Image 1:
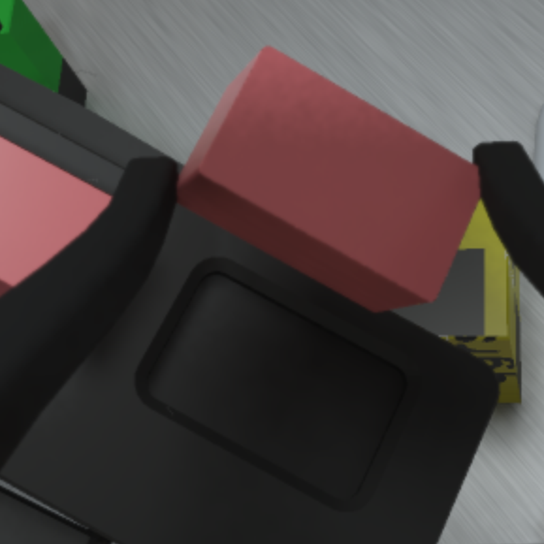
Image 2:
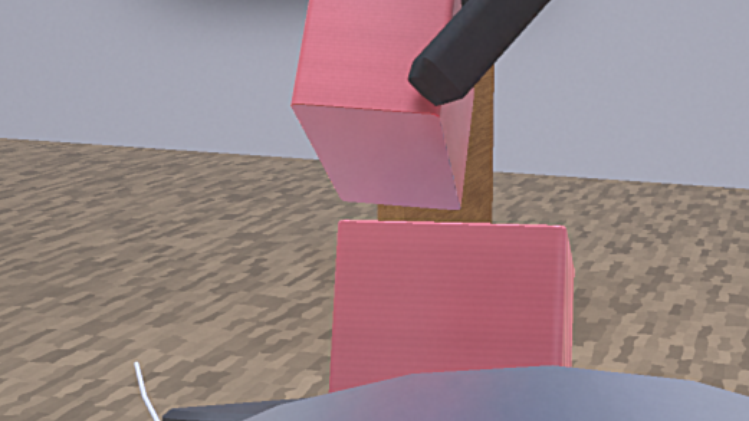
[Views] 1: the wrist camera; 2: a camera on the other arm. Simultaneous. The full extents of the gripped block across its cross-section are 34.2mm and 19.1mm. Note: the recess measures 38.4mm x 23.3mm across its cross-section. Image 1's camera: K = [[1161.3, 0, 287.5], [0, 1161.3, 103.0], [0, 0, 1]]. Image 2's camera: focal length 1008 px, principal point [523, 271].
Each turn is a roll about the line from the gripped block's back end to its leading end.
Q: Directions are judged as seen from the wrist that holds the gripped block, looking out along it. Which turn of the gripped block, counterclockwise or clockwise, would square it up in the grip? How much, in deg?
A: 29° counterclockwise

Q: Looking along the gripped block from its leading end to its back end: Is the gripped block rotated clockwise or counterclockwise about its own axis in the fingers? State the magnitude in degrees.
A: 29° counterclockwise

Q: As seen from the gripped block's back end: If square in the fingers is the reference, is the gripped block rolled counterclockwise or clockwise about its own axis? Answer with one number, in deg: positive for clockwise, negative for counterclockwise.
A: 29
